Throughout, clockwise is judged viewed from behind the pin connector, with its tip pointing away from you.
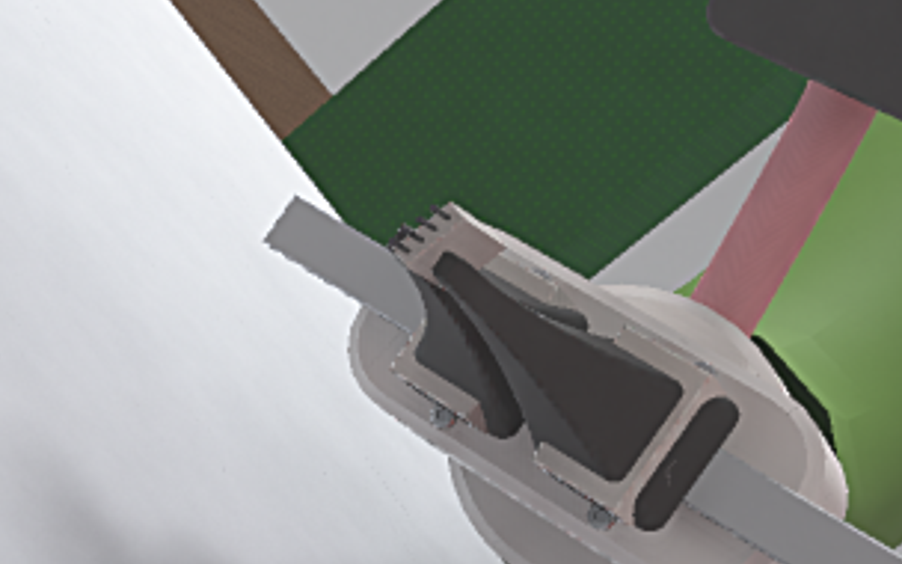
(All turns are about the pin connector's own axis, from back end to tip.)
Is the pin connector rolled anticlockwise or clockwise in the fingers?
anticlockwise
